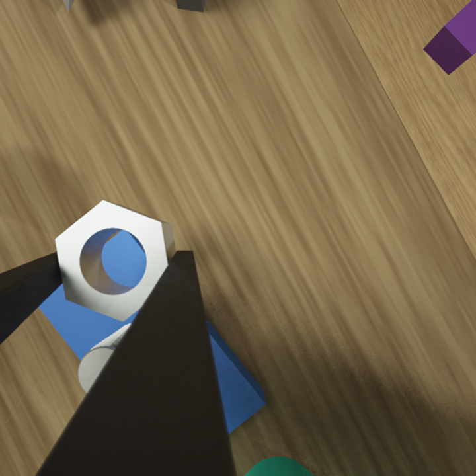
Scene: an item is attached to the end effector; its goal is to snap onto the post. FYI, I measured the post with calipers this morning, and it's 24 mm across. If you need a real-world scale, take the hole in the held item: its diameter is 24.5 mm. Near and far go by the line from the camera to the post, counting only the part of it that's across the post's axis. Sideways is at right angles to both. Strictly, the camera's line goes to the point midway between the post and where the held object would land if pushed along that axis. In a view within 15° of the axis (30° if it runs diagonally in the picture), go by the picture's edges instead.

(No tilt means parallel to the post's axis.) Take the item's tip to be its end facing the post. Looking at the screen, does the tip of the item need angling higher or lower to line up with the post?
Lower
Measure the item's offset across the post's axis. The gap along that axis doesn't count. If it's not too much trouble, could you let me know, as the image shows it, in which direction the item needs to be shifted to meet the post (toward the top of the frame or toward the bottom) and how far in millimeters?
Toward the bottom of the frame, 37.1 mm
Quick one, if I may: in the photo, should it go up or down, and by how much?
Down, 37.1 mm
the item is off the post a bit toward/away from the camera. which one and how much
toward, 34.8 mm
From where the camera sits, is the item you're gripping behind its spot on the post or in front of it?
In front
